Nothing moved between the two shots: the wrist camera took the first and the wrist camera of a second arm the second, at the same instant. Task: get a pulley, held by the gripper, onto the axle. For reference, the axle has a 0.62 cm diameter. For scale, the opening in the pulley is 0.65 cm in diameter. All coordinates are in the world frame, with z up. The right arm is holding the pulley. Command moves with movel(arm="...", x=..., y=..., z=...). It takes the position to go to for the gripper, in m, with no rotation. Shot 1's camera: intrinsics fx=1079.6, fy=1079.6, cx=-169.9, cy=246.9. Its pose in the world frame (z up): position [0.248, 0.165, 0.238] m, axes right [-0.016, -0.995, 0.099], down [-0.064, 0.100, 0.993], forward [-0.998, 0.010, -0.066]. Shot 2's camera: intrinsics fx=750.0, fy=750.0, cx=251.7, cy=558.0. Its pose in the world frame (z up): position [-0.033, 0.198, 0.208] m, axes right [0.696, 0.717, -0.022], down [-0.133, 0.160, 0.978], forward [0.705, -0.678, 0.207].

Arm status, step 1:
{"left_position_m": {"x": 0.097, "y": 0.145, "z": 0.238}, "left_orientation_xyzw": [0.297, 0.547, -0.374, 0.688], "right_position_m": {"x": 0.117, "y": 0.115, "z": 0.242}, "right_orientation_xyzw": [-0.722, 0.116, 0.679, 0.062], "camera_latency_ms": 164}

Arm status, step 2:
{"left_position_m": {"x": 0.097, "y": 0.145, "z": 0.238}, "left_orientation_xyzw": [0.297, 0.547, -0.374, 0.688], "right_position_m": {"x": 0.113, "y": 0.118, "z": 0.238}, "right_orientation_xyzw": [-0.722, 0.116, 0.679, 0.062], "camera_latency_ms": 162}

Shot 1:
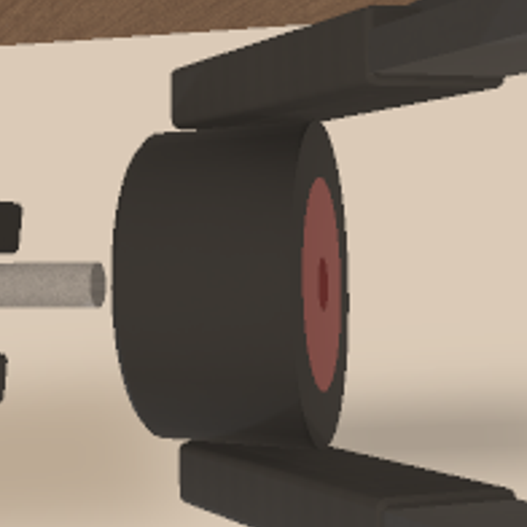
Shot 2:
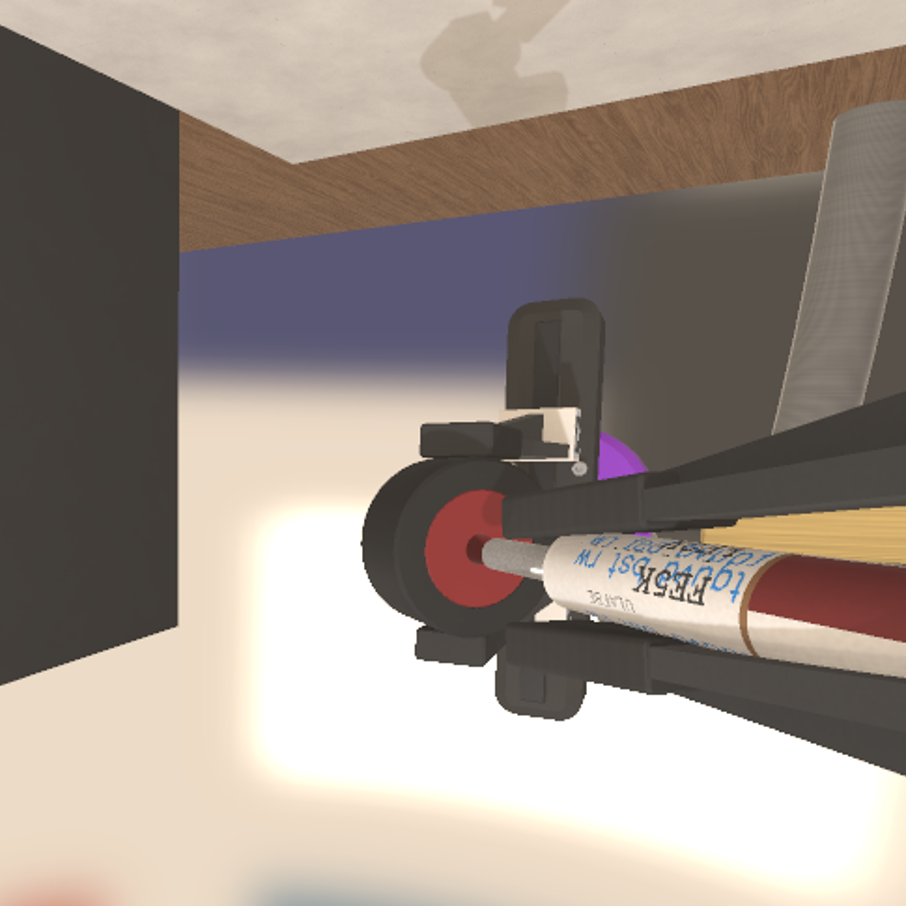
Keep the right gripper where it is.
movel(arm="right", x=0.113, y=0.118, z=0.238)
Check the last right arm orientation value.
[-0.722, 0.116, 0.679, 0.062]
